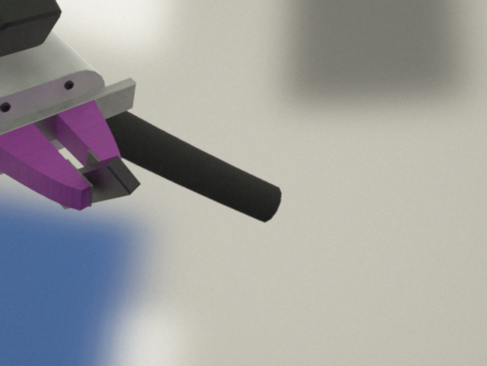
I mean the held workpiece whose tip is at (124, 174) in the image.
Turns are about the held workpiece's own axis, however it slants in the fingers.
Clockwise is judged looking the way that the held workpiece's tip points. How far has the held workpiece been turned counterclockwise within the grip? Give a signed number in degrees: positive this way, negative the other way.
-16.2
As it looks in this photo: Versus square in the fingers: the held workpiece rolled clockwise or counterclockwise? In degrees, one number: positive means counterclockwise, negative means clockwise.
16.2
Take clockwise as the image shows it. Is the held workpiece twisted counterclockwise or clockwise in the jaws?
counterclockwise
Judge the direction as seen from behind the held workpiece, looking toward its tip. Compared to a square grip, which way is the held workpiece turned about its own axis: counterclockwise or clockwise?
clockwise
